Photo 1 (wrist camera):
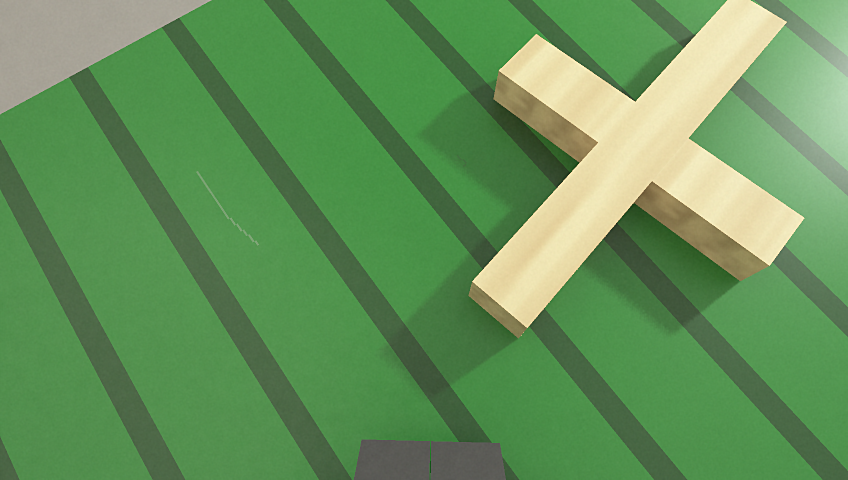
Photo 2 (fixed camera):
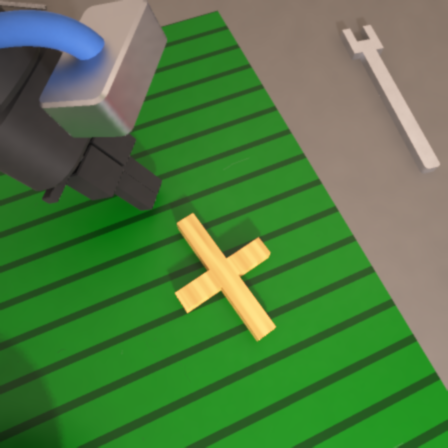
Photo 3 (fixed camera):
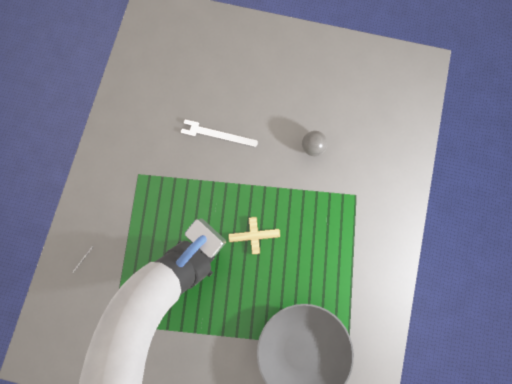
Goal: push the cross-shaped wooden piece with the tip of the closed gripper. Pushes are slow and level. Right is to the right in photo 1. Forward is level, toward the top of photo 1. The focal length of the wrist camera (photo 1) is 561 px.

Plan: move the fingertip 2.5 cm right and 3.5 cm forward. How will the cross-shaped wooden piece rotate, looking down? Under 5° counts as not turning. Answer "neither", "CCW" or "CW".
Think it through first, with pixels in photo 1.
The push goes from (430, 463) to (547, 284).
In photo 1, it goes mostly up.
The center of mass is at (634, 153).
The push's line passes through the center of mass.
Pushing up, through the center of mass, slides it with almost no turn.
Answer: neither
